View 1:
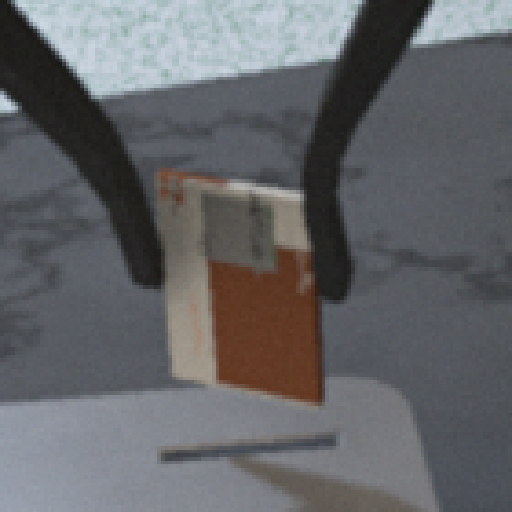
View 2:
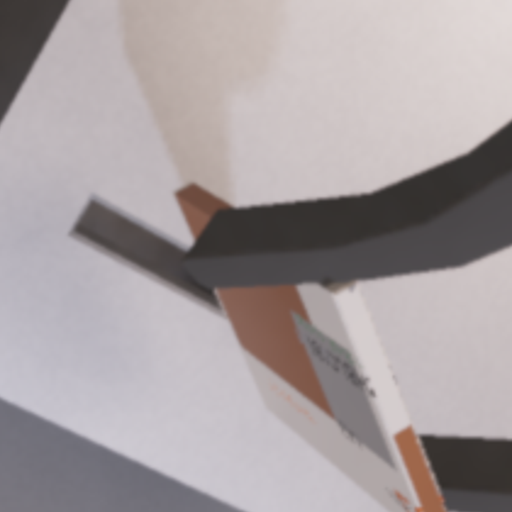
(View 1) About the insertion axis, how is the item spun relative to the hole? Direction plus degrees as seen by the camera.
CW 34°
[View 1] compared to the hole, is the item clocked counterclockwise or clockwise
clockwise
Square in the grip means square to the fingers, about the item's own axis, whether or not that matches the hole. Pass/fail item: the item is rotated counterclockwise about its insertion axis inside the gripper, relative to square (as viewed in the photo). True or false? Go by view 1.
False
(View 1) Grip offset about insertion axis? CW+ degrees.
+14°
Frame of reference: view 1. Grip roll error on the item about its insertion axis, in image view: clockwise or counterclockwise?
clockwise
